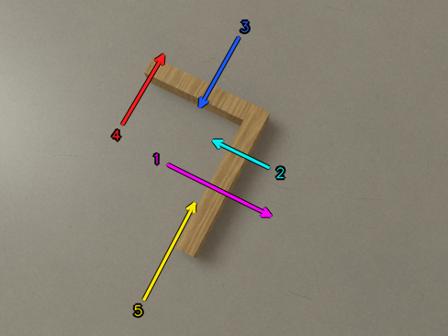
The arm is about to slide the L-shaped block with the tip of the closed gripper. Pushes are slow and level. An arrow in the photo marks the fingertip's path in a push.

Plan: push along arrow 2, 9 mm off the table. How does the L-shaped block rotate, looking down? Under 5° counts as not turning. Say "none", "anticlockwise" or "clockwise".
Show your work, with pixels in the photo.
The push goes from (268, 167) to (213, 141).
In the photo, it goes mostly left.
The center of mass is at (213, 143).
The push's line passes through the center of mass.
Pushing left, through the center of mass, slides it with almost no turn.
Answer: none
